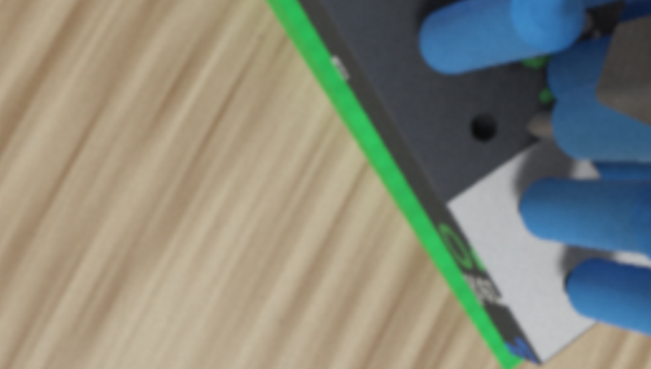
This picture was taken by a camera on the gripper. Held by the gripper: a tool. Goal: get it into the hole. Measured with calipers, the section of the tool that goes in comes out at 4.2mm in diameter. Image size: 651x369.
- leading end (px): (527, 126)
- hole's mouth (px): (483, 127)
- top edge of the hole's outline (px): (482, 112)
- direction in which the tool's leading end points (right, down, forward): [-0.31, 0.03, 0.95]
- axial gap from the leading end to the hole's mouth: 18.9 mm
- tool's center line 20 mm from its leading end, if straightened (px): (579, 122)
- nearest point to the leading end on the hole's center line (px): (524, 124)
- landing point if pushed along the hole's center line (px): (486, 129)
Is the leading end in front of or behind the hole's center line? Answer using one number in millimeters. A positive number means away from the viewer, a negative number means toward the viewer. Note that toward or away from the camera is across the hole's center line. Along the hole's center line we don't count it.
0.5
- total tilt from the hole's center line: 0°
